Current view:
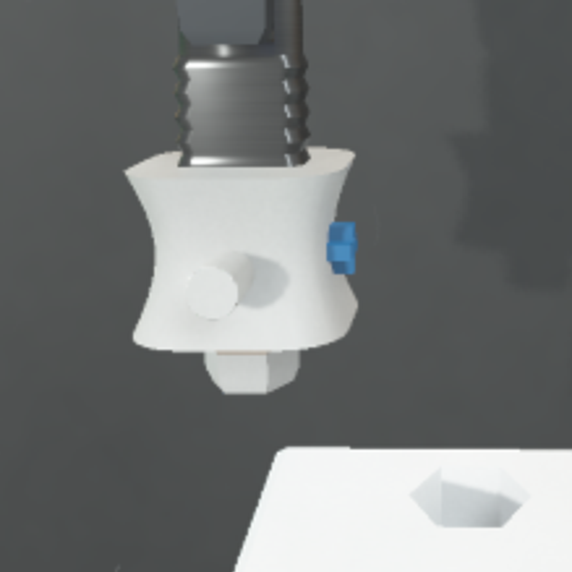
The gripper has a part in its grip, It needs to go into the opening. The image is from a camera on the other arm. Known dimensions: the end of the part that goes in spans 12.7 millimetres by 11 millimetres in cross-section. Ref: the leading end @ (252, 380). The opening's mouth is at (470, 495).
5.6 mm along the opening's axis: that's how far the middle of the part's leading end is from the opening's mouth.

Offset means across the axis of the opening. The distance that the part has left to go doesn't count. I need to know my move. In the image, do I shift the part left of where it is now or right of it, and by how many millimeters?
Right of it, 26.9 mm
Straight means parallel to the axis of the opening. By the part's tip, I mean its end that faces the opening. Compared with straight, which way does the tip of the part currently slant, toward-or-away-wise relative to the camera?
Toward the camera
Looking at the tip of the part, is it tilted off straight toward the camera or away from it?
Toward
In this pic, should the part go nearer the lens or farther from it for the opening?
Nearer
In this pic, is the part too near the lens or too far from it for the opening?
Too far
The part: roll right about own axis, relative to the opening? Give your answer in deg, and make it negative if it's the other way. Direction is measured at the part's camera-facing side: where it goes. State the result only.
0
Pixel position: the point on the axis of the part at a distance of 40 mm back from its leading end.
(242, 86)
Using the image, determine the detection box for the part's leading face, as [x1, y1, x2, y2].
[214, 368, 290, 393]
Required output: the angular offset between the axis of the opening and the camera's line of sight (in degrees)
58°
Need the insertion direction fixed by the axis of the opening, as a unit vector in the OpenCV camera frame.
[0.01, 0.97, 0.23]
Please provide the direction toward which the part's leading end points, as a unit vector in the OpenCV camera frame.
[0.01, 0.99, 0.12]
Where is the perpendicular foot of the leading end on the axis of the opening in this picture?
(470, 453)
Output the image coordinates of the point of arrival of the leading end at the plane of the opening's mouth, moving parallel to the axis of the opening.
(255, 418)
